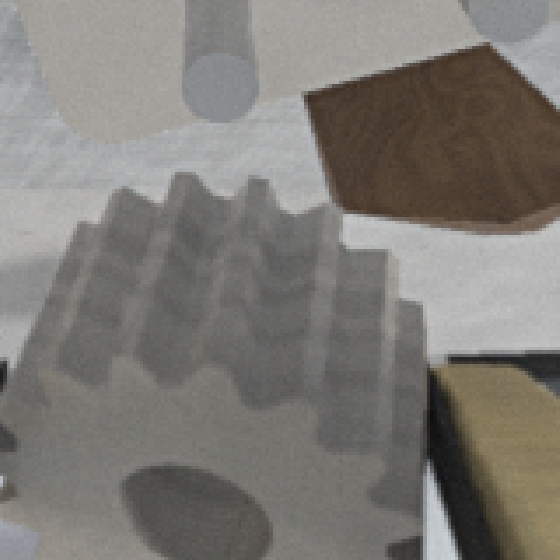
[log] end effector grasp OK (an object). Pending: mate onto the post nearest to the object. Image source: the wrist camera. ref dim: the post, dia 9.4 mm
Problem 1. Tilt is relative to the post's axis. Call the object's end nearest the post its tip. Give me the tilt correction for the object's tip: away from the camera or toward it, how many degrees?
Away from the camera, 10°
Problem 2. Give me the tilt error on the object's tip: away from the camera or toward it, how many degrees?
Toward the camera, 10°
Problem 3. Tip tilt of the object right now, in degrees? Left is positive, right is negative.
-12°
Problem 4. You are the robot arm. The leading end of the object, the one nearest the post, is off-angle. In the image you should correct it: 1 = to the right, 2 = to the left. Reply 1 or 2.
2
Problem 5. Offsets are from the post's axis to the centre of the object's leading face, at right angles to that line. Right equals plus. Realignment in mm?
-0.9 mm
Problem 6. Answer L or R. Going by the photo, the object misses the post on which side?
R
